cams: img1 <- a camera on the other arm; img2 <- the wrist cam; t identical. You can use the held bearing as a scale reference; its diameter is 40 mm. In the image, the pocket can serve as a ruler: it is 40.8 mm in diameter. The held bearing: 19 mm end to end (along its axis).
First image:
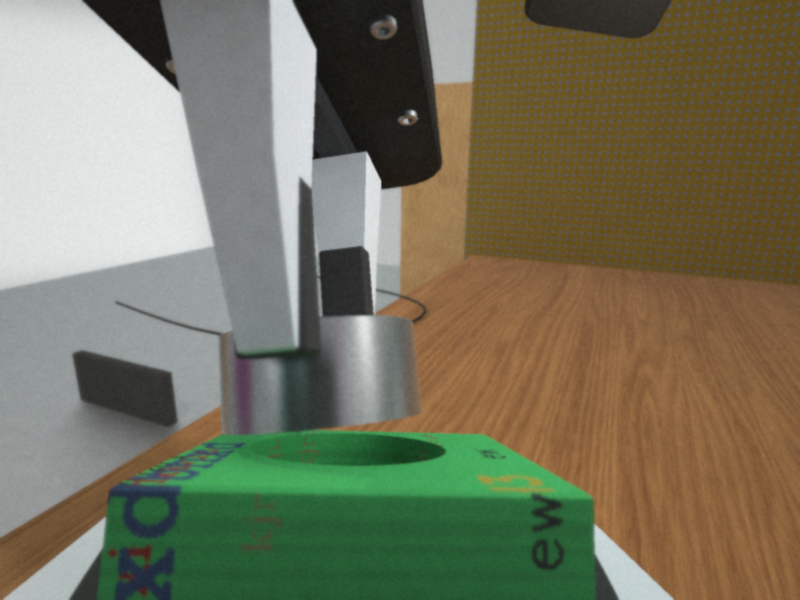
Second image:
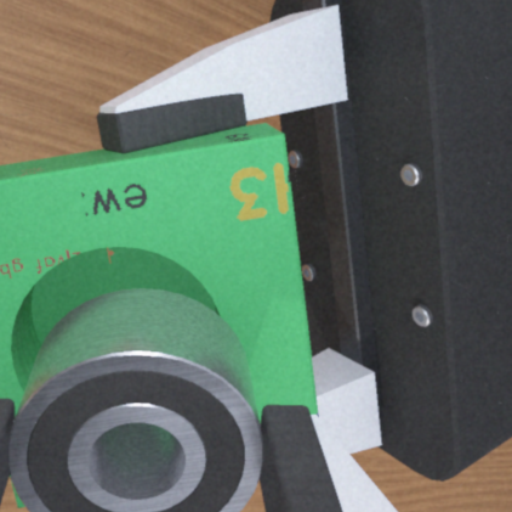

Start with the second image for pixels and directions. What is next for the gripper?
Swing the held bearing's rear end 7 deg nearer to the camera, pivoting on its leading end. Shift the held bearing 5 mm to the left and 4 mm nearer to the camera. Then slide it straight in.
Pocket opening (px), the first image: [349, 446]
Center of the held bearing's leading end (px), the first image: [324, 421]
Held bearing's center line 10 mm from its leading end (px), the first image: [321, 372]
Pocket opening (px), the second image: [119, 348]
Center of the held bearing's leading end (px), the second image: [142, 384]
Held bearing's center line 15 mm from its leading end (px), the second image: [138, 443]
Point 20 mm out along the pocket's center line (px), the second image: [111, 407]
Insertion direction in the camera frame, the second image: [-0.08, -0.20, 0.98]
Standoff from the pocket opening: 5 mm
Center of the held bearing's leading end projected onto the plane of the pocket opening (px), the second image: [143, 369]
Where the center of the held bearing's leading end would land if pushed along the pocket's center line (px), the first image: [323, 448]

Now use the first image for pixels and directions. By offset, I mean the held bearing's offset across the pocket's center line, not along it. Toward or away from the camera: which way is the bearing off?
Toward the camera
